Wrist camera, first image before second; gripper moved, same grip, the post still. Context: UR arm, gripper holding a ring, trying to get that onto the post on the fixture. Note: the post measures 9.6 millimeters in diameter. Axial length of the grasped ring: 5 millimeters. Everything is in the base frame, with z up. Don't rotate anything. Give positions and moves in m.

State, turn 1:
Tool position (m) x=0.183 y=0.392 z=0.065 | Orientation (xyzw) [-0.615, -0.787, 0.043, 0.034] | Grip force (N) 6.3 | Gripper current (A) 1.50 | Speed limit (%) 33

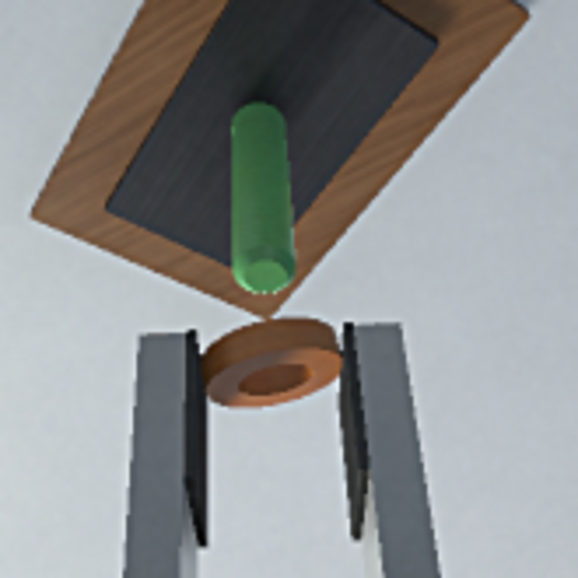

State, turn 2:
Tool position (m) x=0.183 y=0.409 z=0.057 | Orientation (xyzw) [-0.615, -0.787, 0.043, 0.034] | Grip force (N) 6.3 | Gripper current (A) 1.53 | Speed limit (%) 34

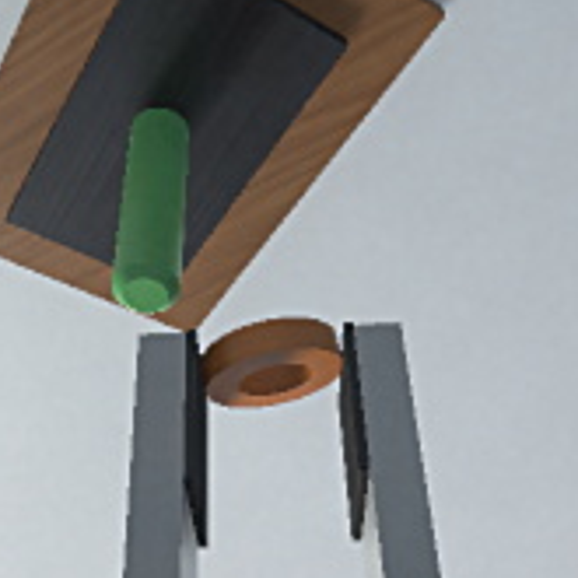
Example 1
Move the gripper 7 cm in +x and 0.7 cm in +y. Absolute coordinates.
x=0.253 y=0.416 z=0.057
